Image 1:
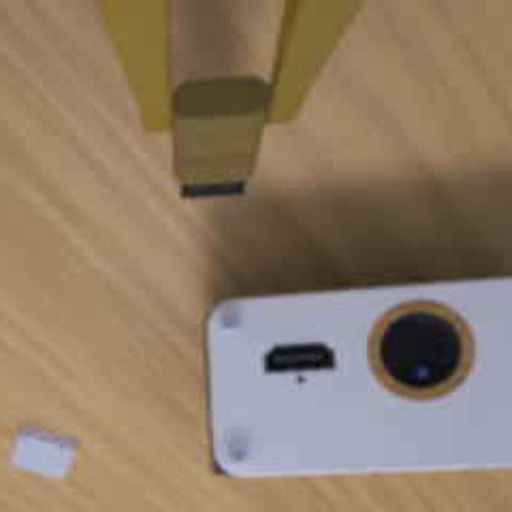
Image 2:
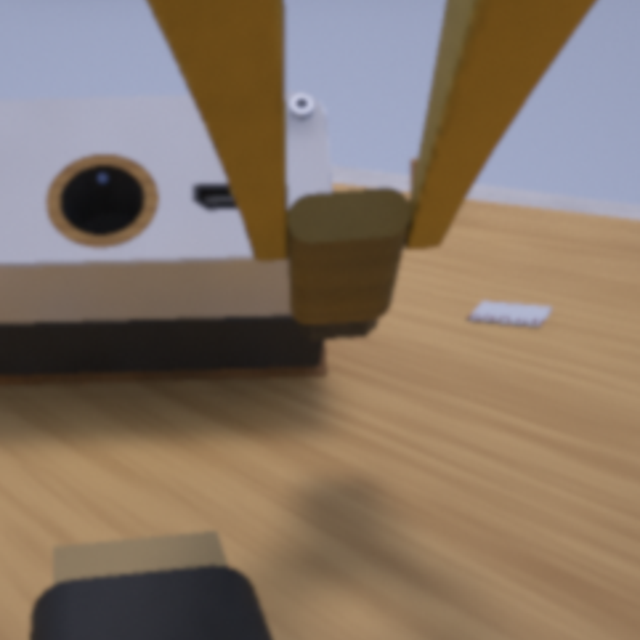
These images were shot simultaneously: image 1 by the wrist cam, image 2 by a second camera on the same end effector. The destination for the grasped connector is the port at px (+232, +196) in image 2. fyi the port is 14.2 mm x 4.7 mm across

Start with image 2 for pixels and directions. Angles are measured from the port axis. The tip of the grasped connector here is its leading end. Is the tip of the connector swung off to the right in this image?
Yes.
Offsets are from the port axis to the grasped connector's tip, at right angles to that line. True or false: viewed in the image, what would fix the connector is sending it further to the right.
False
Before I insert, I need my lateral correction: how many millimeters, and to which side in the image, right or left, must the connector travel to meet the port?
22 mm, left
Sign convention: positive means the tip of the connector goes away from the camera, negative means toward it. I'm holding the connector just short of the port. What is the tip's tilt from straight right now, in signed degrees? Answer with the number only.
7
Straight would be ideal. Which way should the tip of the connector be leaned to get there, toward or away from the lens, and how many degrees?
Toward the lens, 7°
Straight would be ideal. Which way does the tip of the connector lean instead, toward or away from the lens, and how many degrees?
Away from the lens, 7°
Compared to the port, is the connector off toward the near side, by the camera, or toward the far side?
Toward the near side, 36 mm.
